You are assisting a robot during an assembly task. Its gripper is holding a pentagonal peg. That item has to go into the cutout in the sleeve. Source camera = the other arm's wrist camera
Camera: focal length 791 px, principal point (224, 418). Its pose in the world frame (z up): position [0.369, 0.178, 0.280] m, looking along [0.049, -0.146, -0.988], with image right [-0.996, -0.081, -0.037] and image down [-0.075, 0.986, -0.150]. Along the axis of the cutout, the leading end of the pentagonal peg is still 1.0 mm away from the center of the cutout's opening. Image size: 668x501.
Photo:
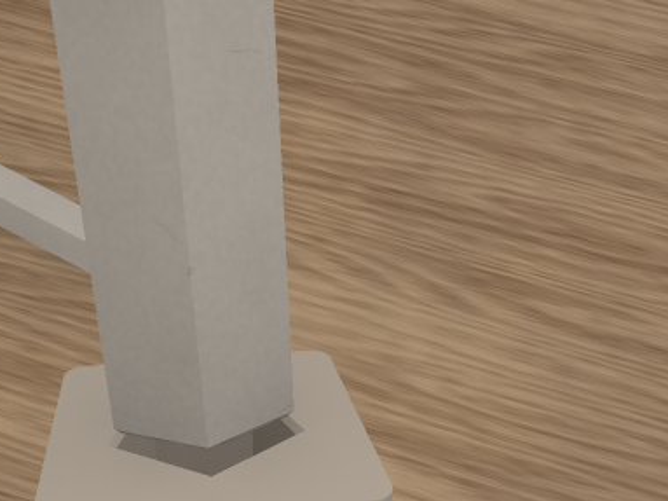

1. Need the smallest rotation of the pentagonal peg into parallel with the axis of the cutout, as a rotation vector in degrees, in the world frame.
[-5, -2, -2]
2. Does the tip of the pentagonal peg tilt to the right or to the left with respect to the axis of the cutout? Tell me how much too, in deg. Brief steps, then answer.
Tip at (203, 414)
30 mm back along its center line: (175, 134)
If it were straight, that would be at (186, 137)
The difference has a component of 11.1 px to the left
At about 10.35 px/mm, that's 11.1 / 10.35 = 1.1 mm
Its rear end leans asin(1.1 / 30) = 2° that way, so its tip points to the right
Answer: right, 2 deg
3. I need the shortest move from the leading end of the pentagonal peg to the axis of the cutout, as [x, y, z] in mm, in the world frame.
[-0.1, 0.0, 0.0]
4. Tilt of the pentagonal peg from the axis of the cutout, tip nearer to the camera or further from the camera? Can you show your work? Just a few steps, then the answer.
Tip at (203, 414)
30 mm back along its center line: (175, 134)
If it were straight, that would be at (186, 137)
The difference has a component of 4.4 px further from the camera
At about 1.66 px/mm, that's 4.4 / 1.66 = 2.7 mm
Its rear end leans asin(2.7 / 30) = 5° that way, so its tip points nearer to the camera
Answer: nearer
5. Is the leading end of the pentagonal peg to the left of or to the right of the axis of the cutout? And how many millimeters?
left, 0.1 mm
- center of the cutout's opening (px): (204, 422)
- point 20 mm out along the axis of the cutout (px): (194, 250)
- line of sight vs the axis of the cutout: 61 deg
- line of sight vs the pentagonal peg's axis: 67 deg
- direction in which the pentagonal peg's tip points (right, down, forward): [0.08, 0.91, 0.40]
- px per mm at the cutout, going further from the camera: 4.2
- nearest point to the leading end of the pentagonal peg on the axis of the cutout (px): (204, 415)
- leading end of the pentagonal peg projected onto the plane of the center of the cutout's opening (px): (203, 422)
